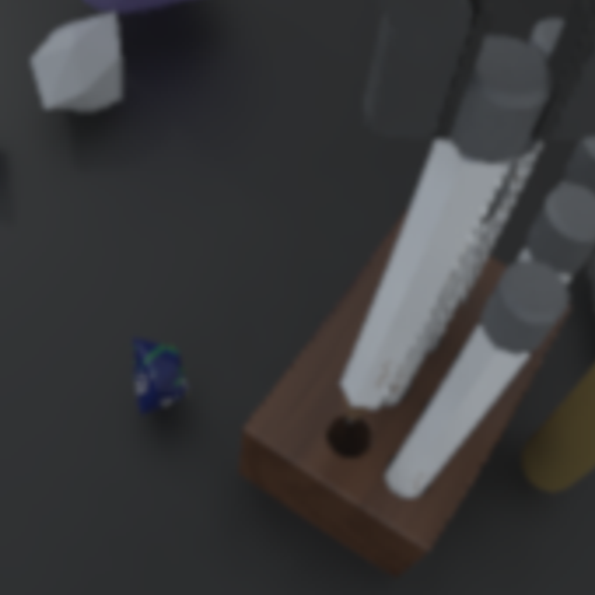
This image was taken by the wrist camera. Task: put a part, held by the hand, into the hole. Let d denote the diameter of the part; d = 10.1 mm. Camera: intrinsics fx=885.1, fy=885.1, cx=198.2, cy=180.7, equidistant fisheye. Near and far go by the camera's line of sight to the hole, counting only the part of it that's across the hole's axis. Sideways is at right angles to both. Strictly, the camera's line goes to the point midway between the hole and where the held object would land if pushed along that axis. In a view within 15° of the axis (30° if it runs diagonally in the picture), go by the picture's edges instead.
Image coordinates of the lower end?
[348, 420]
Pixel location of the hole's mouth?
[350, 435]
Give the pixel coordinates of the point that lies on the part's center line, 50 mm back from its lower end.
[391, 334]
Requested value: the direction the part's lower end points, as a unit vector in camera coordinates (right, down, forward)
[0.01, 0.54, 0.84]
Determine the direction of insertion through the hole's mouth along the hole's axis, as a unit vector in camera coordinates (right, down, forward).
[0.01, 0.57, 0.82]
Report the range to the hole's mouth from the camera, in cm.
20.5 cm
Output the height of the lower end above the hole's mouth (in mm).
4 mm
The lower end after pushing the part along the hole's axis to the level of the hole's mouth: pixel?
[346, 426]
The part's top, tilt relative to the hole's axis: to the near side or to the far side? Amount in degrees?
near side, 2°
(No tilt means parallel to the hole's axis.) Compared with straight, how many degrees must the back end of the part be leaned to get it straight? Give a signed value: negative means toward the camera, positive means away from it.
+2°
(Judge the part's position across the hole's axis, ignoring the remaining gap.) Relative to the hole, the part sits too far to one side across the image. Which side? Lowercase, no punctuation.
left
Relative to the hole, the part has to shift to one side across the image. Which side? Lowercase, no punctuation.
right
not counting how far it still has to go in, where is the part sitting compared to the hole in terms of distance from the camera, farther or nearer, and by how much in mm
farther, 2 mm
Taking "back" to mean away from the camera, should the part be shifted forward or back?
forward
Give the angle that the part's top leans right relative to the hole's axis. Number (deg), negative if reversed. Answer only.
1
